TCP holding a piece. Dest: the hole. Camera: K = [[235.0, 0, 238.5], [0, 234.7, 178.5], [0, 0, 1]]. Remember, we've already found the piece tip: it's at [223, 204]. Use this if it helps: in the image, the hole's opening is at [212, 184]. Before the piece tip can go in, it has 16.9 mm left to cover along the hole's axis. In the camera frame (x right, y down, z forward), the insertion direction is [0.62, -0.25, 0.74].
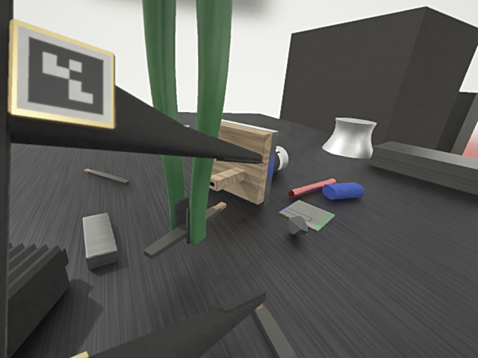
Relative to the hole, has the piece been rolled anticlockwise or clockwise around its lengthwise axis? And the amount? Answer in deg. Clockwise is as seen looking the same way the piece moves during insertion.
Hard to tell from this view: probably between 46° clockwise and 16° anticlockwise. A closer look or another angle would help.
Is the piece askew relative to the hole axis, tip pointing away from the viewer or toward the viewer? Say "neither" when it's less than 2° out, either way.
away
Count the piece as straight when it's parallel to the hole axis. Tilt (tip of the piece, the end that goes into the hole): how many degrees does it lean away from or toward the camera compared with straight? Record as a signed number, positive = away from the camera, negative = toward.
6°
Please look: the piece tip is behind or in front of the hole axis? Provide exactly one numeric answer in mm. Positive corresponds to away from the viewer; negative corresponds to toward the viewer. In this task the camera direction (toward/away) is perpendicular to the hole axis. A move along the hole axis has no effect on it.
-22.0
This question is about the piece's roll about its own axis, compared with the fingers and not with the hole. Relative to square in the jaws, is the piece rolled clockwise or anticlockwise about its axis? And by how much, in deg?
Unclear from this view: somewhere between 49° clockwise and 12° anticlockwise. A closer look or another angle would help.
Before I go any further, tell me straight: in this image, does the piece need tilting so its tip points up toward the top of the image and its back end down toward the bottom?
No
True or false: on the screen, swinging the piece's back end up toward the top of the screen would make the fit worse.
False
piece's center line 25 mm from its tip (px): [199, 220]
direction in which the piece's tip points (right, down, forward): [0.52, -0.29, 0.80]
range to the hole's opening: 19.0 cm
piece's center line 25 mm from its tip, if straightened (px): [195, 218]
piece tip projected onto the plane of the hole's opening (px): [239, 196]
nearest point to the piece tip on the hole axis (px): [196, 190]
